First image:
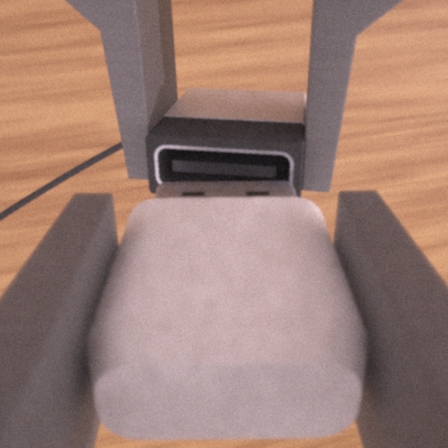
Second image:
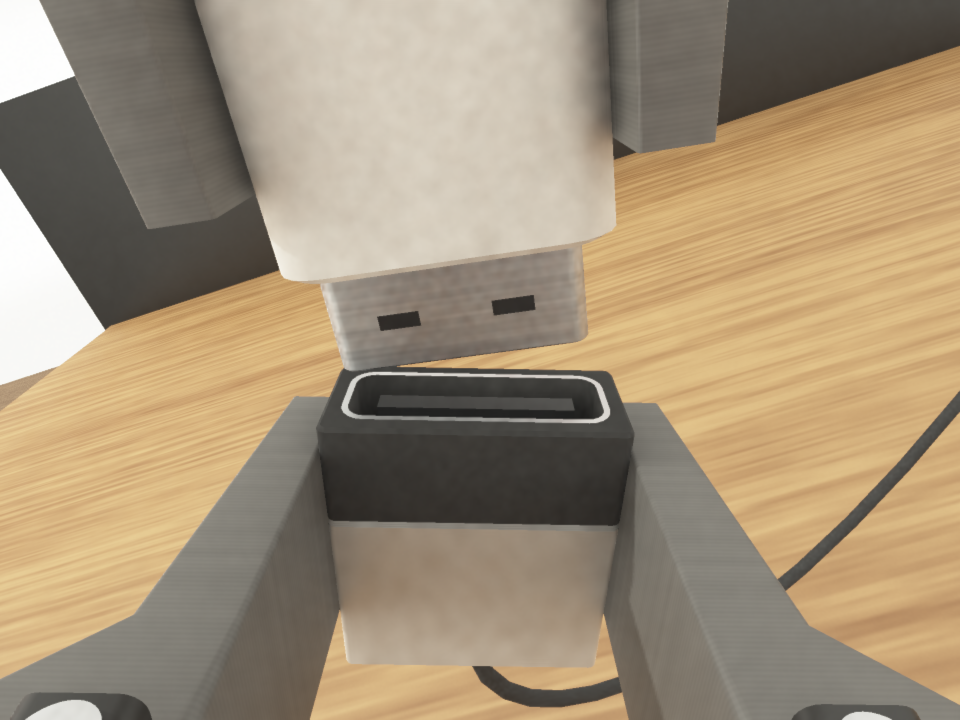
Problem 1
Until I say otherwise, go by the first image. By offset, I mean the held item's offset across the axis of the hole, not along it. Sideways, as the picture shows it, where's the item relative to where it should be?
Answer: Too far right
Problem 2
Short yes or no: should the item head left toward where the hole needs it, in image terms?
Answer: Yes
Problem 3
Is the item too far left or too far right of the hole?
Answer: right
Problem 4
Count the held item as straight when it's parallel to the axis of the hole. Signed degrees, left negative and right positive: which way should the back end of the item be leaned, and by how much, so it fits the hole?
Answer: -9°
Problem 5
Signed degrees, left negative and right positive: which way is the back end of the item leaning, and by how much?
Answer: +9°
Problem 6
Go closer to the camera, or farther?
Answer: Closer.
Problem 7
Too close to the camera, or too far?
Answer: Too far.
